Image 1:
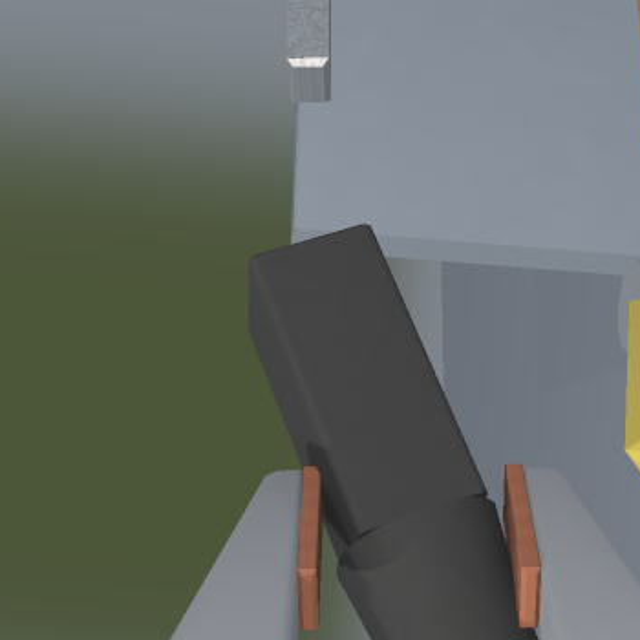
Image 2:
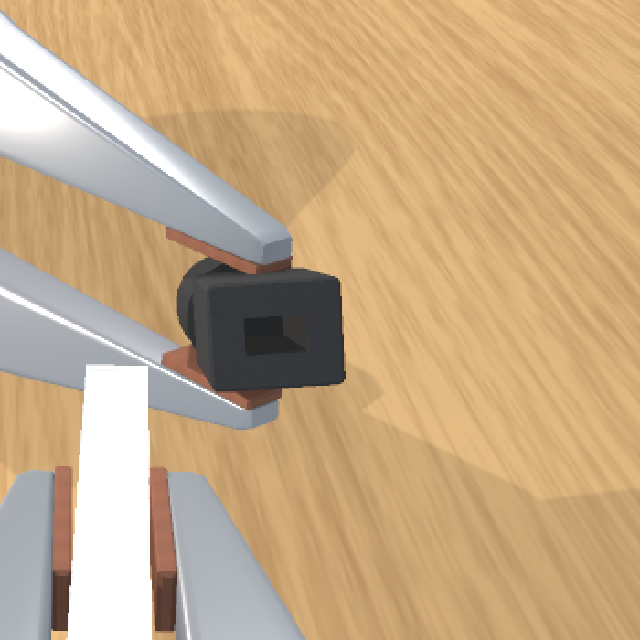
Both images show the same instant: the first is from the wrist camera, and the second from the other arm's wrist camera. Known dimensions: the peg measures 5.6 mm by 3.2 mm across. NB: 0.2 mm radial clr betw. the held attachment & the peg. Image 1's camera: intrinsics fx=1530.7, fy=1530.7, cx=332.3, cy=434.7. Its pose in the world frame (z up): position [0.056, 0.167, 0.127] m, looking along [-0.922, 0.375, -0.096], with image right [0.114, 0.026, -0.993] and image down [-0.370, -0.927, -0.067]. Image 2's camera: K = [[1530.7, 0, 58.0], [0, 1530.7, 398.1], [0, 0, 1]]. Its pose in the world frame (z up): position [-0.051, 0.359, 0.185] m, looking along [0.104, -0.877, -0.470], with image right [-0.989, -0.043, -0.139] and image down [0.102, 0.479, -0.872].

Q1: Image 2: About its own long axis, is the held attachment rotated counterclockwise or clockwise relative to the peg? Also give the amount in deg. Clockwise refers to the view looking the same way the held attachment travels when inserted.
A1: clockwise, 5 deg
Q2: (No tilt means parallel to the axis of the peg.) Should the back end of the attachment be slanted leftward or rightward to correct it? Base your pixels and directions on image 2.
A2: It should be slanted rightward.
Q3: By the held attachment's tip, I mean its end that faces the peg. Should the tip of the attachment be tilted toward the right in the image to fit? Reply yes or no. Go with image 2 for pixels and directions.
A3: no
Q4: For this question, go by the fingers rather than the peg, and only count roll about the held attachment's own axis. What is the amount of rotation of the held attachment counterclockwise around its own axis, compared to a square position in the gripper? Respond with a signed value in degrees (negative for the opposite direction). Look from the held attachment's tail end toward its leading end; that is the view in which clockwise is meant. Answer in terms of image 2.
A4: -5
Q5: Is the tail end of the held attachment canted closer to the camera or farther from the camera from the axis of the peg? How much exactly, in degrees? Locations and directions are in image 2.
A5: farther, 20 deg
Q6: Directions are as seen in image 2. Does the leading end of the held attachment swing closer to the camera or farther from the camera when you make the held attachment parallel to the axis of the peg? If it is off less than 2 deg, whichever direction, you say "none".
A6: farther
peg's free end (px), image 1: [309, 84]
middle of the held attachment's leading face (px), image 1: [306, 277]
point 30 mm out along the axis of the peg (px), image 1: [307, 450]
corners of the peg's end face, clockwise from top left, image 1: [292, 66], [322, 66], [324, 102], [296, 102]
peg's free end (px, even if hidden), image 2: [116, 378]
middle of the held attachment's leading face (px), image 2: [276, 335]
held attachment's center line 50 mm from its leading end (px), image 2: [233, 304]
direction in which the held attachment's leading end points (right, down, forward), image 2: [-0.03, 0.12, -0.99]
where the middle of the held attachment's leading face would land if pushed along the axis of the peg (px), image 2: [283, 374]
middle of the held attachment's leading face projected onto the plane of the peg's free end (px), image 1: [307, 188]
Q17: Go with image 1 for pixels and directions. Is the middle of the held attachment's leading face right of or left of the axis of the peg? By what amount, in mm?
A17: left, 0.1 mm
